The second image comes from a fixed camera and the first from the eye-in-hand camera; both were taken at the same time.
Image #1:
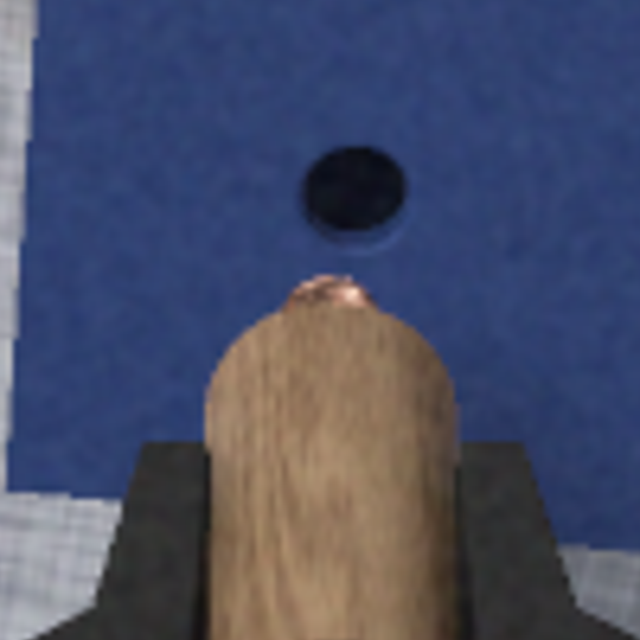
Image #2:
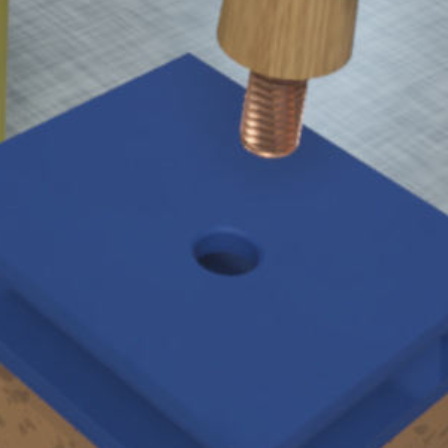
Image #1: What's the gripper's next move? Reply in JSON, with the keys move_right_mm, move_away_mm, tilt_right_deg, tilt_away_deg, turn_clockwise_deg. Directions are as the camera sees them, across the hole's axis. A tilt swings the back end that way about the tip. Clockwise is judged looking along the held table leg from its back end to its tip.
{"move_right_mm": 2.9, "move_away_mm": -3.4, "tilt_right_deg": 0, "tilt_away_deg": 0, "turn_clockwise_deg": 0}
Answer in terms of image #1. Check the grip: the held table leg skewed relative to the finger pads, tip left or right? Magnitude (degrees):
0°
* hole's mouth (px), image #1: (355, 200)
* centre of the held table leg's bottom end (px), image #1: (330, 321)
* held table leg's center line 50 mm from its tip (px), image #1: (333, 605)
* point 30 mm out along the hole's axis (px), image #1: (361, 315)
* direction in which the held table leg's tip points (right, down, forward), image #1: [0.00, -0.35, 0.94]
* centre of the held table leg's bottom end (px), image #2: (268, 141)
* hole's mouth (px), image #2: (227, 250)
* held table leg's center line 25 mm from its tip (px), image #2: (288, 13)
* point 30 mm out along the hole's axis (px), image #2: (247, 111)
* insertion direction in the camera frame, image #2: [-0.10, 0.81, 0.58]
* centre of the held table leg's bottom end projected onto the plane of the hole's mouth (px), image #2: (251, 248)
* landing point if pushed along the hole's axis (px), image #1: (329, 230)
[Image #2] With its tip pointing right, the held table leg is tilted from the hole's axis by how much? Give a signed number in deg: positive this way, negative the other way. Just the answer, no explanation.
0
